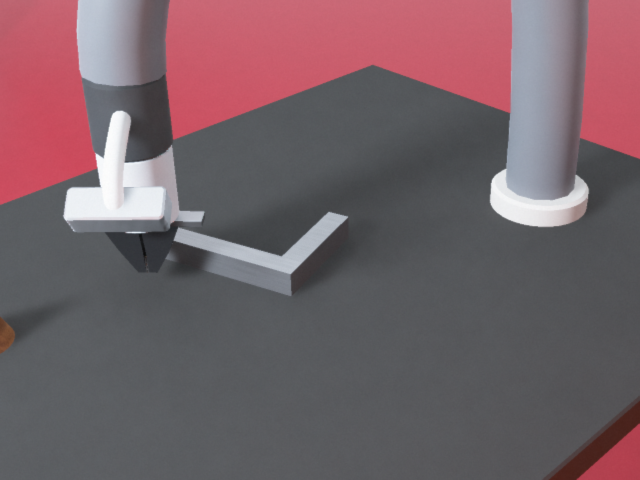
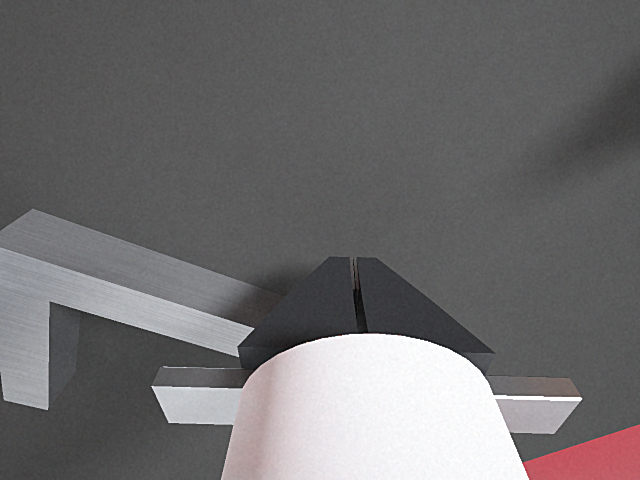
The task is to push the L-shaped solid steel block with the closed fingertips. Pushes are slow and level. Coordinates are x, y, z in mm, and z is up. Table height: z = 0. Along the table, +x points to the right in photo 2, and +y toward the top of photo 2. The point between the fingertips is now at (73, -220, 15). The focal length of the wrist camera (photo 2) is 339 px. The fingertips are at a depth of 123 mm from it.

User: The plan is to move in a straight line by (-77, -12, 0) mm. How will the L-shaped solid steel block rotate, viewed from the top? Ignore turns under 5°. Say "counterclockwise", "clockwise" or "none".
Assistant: none

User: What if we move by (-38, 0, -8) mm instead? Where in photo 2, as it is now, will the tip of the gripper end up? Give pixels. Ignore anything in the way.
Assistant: (250, 259)

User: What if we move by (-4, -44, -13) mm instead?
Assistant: (337, 328)

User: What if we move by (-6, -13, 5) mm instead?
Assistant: (333, 310)
